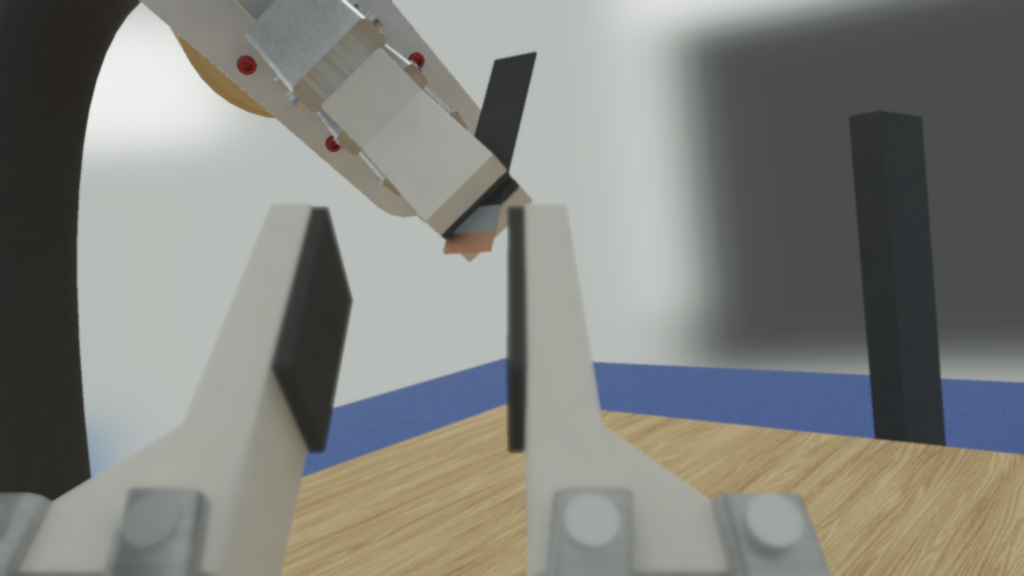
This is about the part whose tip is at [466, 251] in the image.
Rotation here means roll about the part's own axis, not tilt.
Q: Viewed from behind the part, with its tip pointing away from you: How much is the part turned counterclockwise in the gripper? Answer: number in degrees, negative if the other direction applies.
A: +4
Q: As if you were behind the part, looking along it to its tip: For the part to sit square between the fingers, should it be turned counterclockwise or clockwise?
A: clockwise
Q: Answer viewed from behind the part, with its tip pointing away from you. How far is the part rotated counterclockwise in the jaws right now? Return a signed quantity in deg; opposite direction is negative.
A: +4
